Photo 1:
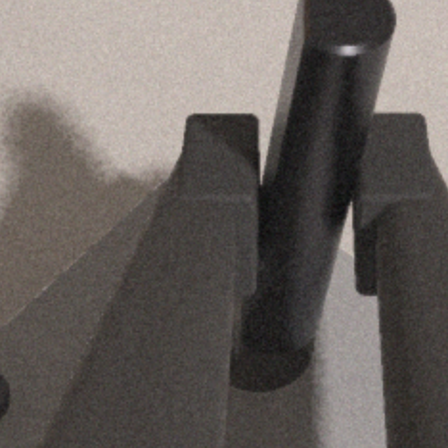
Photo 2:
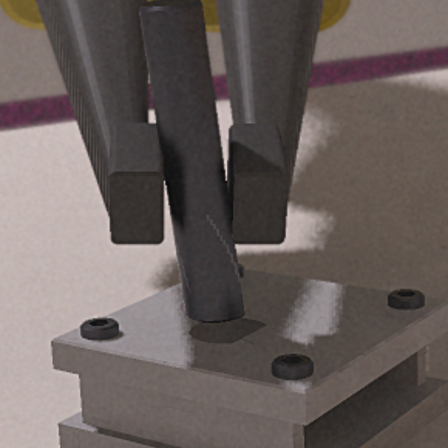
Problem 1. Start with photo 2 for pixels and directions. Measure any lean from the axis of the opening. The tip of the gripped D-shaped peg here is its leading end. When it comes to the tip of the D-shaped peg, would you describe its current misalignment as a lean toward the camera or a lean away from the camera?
Away
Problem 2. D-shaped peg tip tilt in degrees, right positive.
5.4
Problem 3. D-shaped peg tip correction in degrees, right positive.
-5.4
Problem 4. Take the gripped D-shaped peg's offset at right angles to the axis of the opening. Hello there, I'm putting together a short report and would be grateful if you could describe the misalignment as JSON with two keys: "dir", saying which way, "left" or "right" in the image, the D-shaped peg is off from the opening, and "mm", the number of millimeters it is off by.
{"dir": "left", "mm": 1}
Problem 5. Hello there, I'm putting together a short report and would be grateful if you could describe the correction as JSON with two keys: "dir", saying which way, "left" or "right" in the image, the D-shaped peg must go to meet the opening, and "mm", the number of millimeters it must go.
{"dir": "right", "mm": 1}
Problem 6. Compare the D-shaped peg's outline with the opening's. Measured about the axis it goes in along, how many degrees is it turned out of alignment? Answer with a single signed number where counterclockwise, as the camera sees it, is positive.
+38.0 degrees
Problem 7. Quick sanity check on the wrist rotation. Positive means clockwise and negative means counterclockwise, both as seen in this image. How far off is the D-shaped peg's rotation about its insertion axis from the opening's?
-38.0°
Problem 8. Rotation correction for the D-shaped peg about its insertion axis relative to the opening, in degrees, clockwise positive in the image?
+38.0
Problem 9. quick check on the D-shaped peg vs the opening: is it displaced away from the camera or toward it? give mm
toward the camera, 1 mm
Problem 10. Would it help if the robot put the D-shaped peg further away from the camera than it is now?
Yes
